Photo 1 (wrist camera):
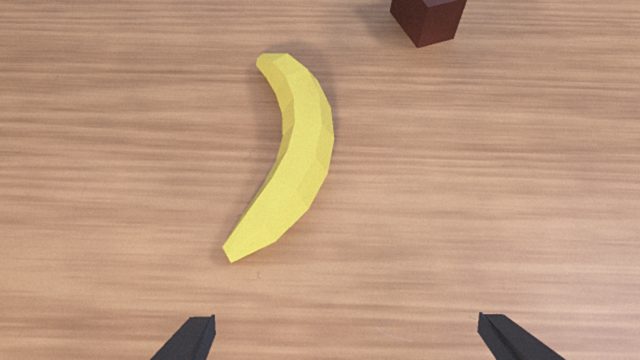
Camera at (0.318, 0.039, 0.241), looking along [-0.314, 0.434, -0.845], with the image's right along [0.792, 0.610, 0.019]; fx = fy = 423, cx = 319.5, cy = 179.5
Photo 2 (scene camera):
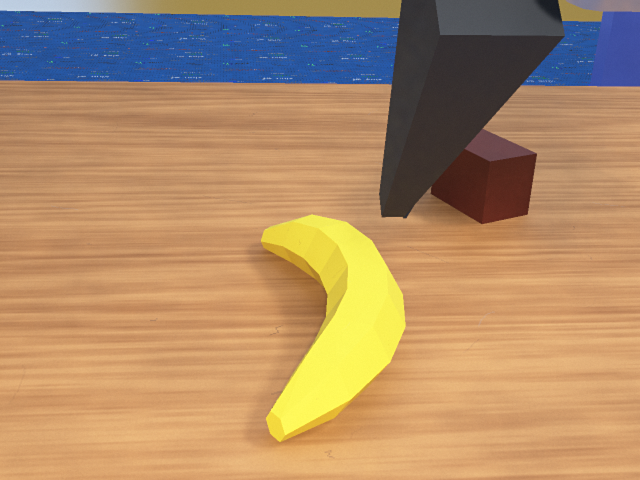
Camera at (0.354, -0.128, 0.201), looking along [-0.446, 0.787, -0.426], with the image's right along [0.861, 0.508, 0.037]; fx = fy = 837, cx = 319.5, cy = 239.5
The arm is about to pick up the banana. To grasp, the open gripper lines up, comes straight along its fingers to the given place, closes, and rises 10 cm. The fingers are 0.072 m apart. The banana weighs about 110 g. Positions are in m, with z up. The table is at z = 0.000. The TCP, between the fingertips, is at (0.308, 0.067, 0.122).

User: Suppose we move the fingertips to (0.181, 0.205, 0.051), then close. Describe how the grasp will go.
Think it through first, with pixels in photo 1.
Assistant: Open fingertips: (248, 56) and (358, 56)
Their height above the table: 0.051 m
Way in: clear.
Between the pads: nothing. They close 0.027 m to the side of it.
Answer: The fingers miss it, and close on air.
